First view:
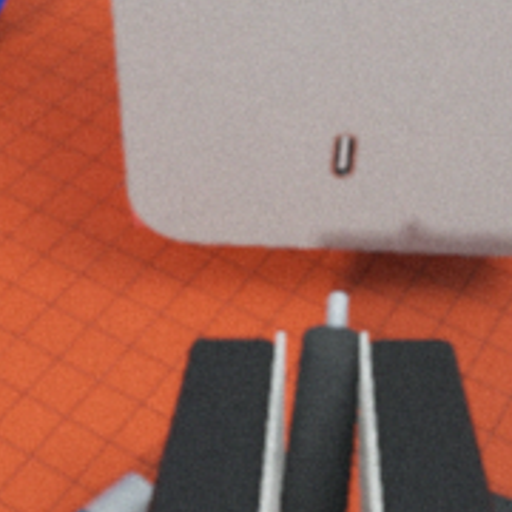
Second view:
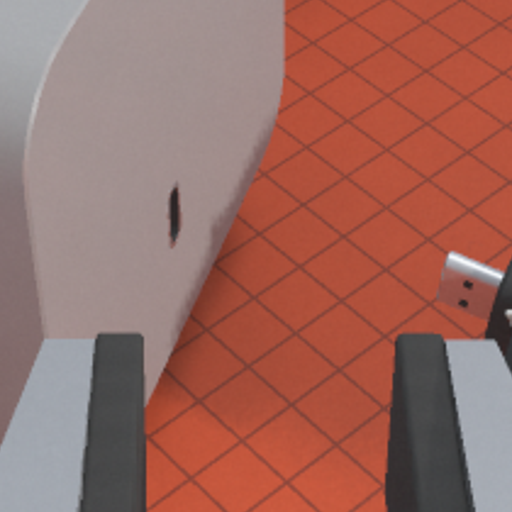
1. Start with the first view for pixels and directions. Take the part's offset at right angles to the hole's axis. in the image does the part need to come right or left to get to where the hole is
right
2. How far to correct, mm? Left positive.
-2 mm
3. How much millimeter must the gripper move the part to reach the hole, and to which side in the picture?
2 mm to the right
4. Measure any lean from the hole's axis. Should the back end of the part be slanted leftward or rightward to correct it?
It should be slanted rightward.
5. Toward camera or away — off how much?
3 mm toward the camera.
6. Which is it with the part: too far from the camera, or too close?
Too close to the camera, 3 mm.
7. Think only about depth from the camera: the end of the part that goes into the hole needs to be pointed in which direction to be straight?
Away from the camera
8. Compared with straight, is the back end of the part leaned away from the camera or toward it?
Away from the camera
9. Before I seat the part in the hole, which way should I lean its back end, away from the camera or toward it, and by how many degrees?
Toward the camera, by 6 degrees.
